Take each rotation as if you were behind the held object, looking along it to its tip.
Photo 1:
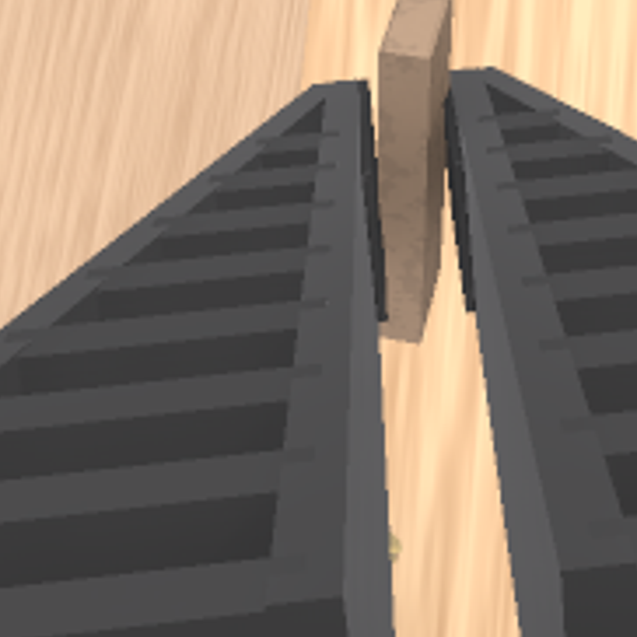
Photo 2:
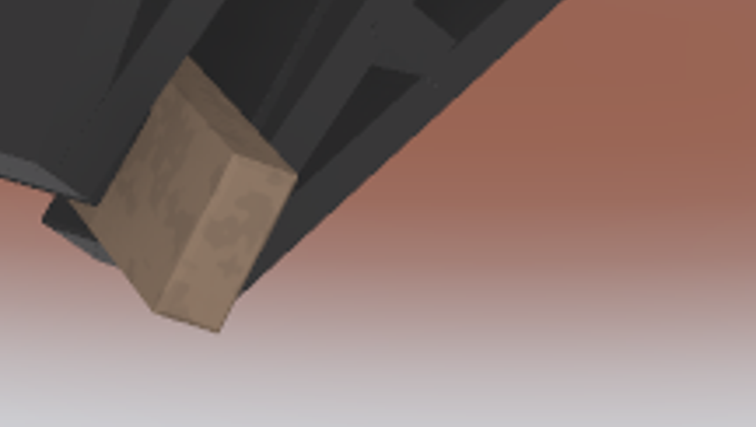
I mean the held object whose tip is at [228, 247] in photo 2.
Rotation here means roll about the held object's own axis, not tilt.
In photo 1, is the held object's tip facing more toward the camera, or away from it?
away
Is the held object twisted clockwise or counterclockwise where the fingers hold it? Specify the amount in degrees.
16° clockwise
